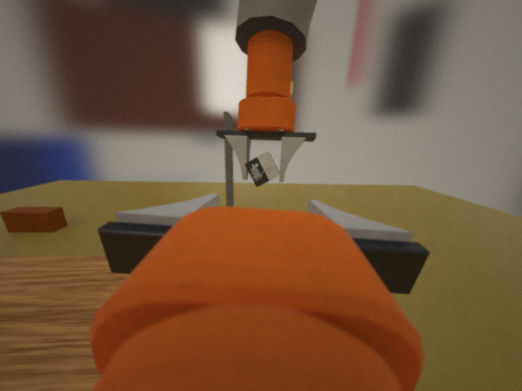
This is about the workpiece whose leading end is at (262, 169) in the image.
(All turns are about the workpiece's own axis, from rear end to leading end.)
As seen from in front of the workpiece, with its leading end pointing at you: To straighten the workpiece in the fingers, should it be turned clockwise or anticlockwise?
Clockwise
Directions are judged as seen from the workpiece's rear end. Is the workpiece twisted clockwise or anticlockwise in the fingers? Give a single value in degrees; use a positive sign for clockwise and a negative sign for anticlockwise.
31
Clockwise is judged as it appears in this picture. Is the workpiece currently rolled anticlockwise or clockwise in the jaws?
Anticlockwise
